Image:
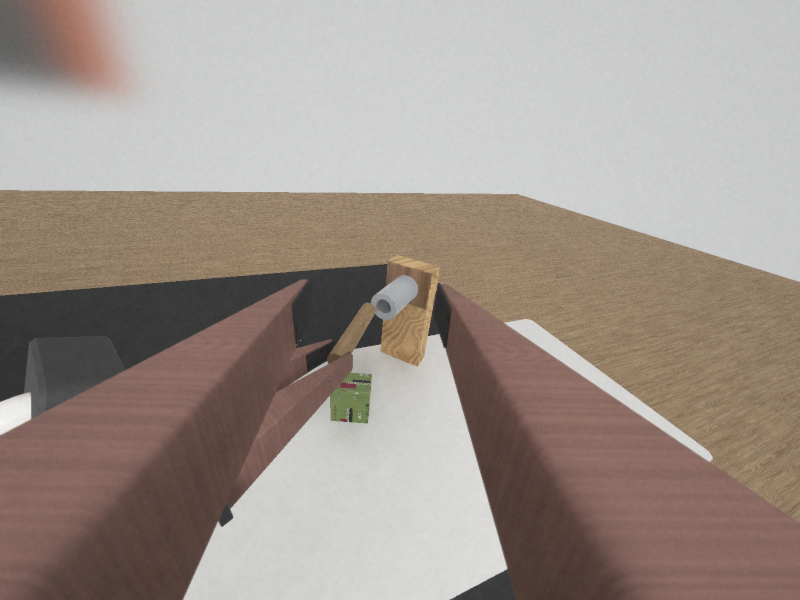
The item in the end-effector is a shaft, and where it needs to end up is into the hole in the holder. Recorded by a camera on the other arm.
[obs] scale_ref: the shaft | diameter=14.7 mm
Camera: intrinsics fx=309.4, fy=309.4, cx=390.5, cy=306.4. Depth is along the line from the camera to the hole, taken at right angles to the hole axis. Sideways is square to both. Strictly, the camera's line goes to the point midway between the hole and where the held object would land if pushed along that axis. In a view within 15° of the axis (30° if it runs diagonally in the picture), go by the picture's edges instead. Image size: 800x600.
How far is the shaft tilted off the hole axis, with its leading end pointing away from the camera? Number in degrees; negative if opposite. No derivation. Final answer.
+10
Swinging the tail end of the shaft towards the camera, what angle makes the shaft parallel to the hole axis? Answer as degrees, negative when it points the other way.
-10
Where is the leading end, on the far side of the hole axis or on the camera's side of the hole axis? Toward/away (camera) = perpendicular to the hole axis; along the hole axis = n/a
camera's side
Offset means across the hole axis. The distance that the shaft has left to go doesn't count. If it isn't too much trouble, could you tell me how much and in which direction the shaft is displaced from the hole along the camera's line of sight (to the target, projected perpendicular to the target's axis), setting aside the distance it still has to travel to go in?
9.9 mm toward the camera
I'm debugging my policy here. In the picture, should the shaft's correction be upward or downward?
Downward
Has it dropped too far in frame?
No
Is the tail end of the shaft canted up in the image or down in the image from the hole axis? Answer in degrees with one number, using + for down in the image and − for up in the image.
+10
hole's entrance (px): (383, 307)
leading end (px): (368, 309)
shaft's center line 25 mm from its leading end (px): (361, 321)
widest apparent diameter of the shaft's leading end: 15 px
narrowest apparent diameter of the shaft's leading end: 12 px
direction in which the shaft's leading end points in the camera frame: [0.23, -0.46, 0.86]
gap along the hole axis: 31.4 mm
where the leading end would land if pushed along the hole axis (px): (384, 296)
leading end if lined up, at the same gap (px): (368, 319)
